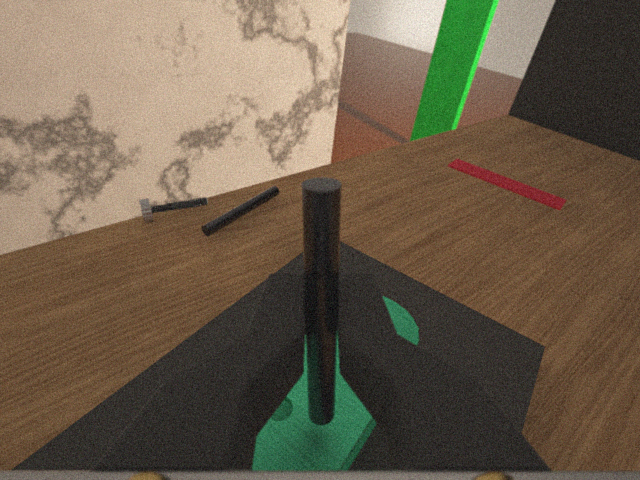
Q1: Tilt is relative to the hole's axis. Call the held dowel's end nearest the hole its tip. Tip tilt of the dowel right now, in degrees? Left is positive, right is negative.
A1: -6°
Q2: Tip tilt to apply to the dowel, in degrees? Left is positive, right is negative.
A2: +6°
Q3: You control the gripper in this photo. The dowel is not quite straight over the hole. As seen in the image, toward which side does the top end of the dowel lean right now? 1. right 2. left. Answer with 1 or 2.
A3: 2
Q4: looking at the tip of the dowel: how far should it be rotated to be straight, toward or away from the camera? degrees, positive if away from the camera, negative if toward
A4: +8°
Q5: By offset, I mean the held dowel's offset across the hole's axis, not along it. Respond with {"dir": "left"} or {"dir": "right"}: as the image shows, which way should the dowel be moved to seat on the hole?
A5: {"dir": "left"}
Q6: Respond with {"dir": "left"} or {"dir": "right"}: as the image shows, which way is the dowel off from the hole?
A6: {"dir": "right"}
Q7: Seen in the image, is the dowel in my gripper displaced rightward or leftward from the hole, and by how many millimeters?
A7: Rightward, 12 mm
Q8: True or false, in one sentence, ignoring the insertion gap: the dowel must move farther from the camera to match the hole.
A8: True, it must move farther from the camera.
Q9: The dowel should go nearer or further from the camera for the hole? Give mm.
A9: Further, 4 mm.
